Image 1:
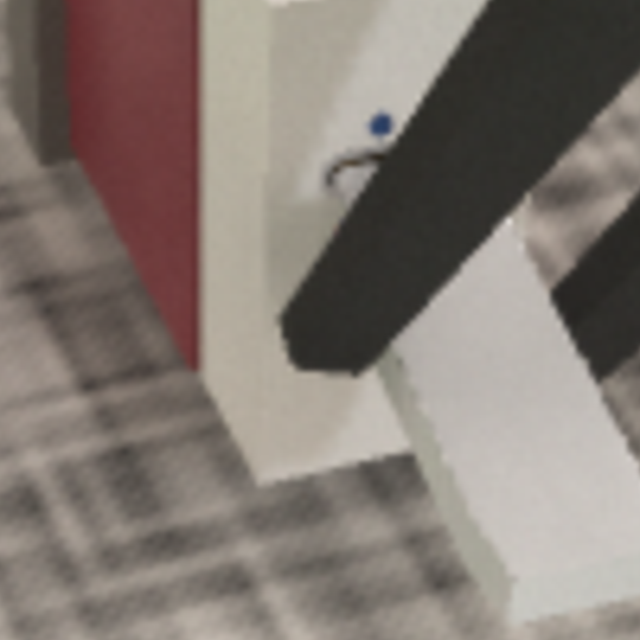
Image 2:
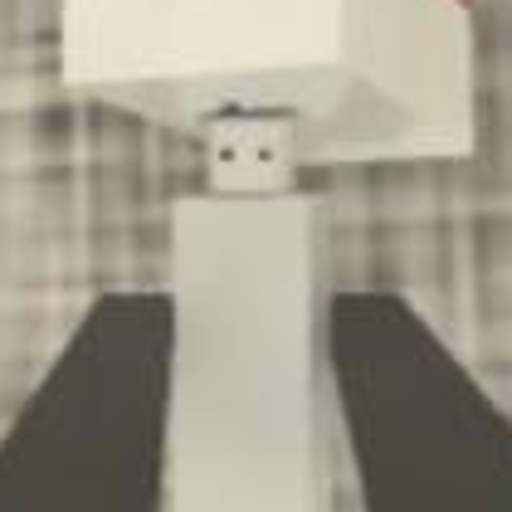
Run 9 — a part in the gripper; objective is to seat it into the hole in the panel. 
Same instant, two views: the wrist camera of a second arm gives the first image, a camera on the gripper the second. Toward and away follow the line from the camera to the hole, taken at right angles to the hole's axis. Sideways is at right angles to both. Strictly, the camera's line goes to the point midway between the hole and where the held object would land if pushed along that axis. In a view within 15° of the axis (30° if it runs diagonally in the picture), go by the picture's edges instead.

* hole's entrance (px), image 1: (378, 167)
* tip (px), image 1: (381, 169)
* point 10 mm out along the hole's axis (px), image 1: (426, 240)
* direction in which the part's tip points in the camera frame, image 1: [-0.27, -0.75, 0.61]
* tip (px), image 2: (250, 117)
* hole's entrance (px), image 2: (248, 113)
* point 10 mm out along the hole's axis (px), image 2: (248, 225)
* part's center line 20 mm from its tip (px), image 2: (251, 343)
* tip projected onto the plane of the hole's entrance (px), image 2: (250, 113)
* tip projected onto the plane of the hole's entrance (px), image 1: (379, 167)
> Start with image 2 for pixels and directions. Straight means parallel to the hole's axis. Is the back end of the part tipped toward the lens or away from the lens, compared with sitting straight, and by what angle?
Away from the lens, 6.8°
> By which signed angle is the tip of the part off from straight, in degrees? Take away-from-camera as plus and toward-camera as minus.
-6.8°
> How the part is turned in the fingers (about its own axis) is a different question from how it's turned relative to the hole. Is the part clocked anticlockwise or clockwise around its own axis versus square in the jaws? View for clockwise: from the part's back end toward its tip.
anticlockwise
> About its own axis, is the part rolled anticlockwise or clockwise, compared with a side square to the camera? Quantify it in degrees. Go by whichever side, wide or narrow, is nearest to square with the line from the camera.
21.7° anticlockwise
